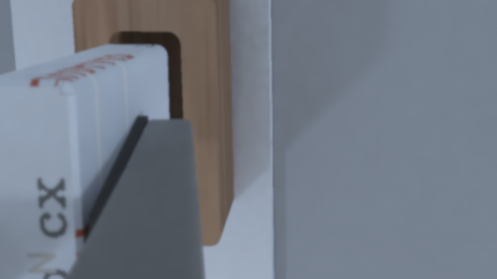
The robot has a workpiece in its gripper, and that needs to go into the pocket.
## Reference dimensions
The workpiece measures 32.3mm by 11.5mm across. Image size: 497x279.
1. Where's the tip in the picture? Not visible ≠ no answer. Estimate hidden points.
x=136, y=141
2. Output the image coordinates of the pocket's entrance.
x=148, y=125
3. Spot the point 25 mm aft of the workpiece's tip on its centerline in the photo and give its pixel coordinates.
x=97, y=171
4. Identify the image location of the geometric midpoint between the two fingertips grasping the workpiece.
x=96, y=153
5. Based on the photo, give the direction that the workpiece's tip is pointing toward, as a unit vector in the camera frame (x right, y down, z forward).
[0.04, -0.22, 0.98]
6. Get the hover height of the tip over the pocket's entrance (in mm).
11
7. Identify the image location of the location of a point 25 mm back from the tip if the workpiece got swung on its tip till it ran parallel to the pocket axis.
x=103, y=180
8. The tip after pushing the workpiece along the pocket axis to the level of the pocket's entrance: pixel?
x=148, y=127
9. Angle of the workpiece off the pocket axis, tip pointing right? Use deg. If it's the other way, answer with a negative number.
+2
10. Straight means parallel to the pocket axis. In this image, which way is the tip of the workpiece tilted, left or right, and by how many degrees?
Right, 2 degrees
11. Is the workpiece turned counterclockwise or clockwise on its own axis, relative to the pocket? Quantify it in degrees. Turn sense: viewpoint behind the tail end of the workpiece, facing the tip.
0°
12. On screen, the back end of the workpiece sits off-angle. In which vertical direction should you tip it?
Down
